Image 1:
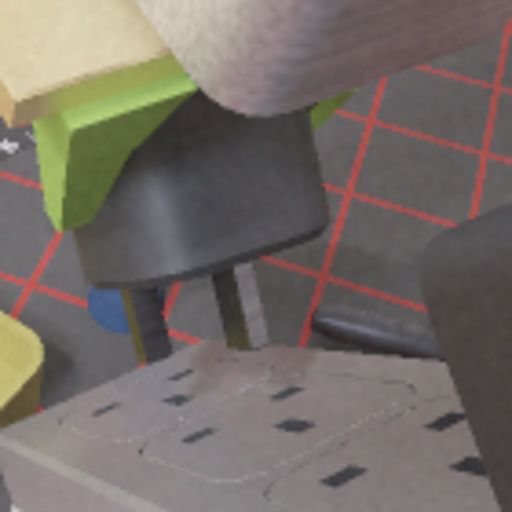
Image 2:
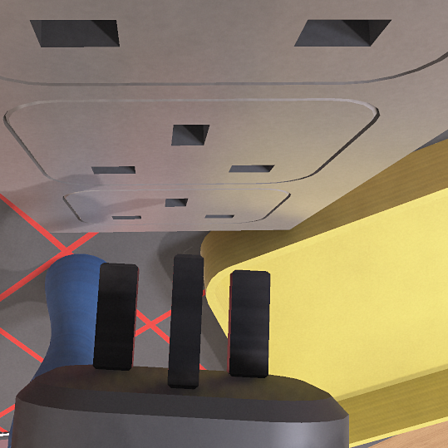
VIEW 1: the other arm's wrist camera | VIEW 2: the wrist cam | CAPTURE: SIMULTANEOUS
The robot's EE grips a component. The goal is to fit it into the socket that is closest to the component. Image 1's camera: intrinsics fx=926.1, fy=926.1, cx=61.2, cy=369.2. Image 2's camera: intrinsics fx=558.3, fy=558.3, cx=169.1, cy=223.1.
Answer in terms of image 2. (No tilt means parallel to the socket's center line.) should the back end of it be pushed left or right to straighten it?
right
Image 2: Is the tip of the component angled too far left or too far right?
Too far right
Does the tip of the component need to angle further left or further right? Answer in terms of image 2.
Further left
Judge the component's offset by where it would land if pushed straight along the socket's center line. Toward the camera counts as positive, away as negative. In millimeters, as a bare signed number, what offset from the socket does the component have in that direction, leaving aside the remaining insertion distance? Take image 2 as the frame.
-7.7
